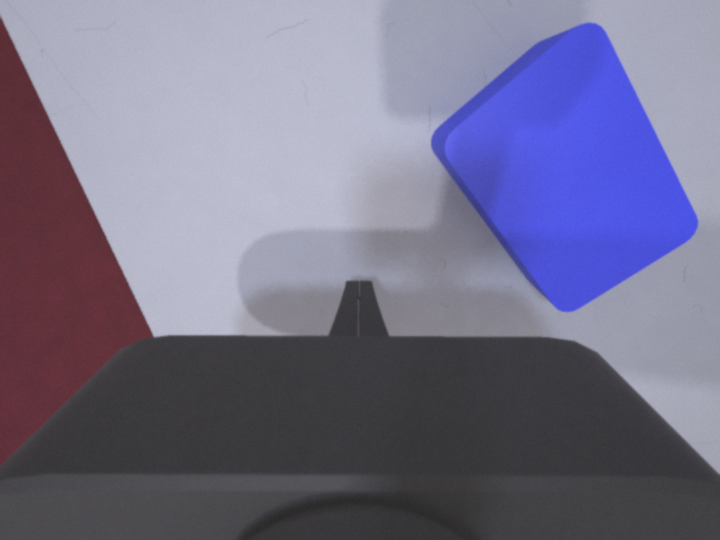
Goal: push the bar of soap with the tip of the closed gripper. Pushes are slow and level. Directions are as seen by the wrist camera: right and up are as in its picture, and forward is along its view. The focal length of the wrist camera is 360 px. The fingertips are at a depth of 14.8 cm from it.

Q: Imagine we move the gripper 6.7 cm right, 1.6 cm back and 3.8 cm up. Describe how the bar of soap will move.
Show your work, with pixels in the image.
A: The push goes from (359, 296) to (541, 196).
In the image, it goes mostly right.
The center of mass is at (557, 183).
The push's line passes through the center of mass.
Pushing right, through the center of mass, slides it with almost no turn.
Answer: It slides along with almost no turn.

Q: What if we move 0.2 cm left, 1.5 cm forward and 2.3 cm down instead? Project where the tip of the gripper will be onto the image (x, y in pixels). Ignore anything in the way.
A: (353, 345)

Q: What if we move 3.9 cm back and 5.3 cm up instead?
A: (358, 130)

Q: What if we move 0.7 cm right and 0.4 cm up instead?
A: (375, 287)
